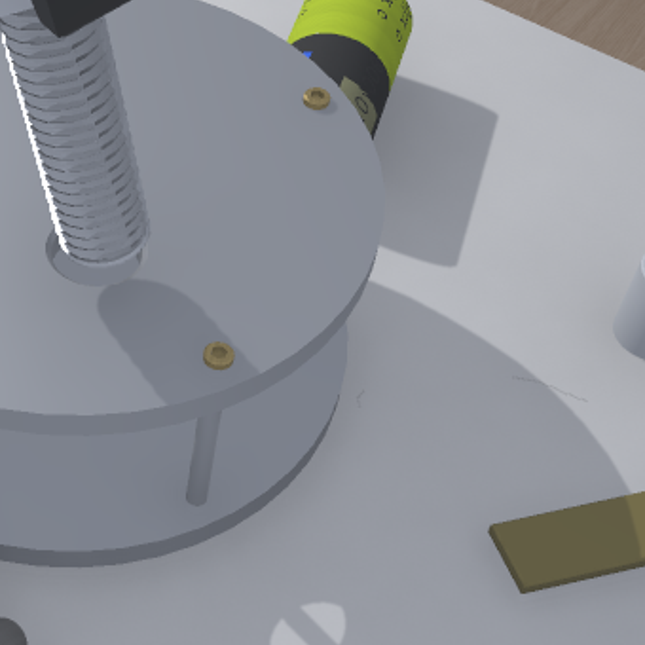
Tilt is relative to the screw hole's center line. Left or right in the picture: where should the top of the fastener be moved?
Right
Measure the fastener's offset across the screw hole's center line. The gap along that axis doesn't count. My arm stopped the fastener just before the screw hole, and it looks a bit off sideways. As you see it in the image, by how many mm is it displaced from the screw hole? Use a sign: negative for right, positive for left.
-2 mm
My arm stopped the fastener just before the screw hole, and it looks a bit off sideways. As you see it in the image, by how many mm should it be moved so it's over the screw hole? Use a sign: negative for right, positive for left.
+2 mm
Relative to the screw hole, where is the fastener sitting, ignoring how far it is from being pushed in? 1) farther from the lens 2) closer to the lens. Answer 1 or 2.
2
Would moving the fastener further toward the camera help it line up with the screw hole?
No
